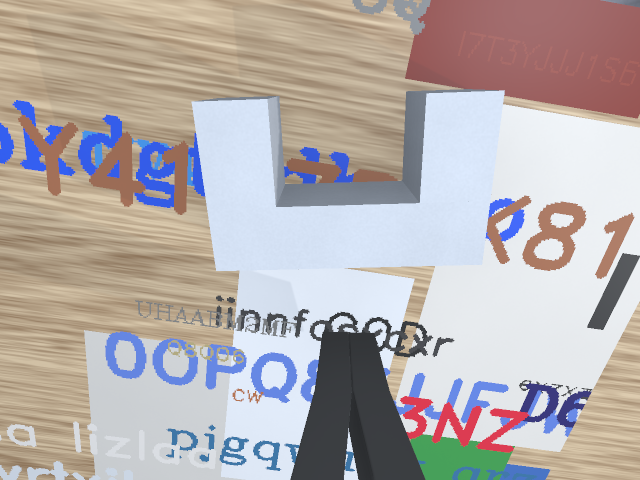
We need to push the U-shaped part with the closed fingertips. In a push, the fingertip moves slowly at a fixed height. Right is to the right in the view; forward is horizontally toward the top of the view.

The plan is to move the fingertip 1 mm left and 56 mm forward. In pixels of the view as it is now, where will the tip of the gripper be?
(347, 202)

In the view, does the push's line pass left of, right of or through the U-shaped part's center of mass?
Through it

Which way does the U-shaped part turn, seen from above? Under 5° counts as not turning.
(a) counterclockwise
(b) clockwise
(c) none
c
